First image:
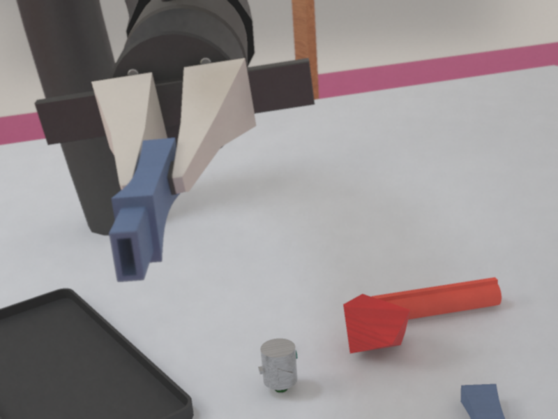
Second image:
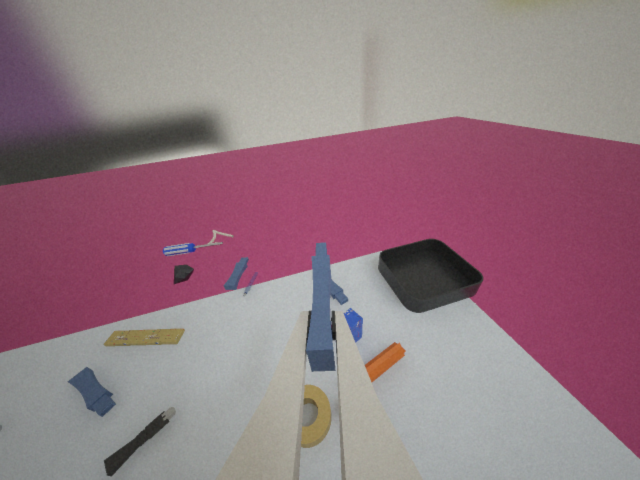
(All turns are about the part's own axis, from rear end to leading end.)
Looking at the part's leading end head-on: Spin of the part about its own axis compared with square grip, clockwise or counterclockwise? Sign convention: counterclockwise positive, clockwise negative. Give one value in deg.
-4
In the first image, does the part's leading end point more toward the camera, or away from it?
toward
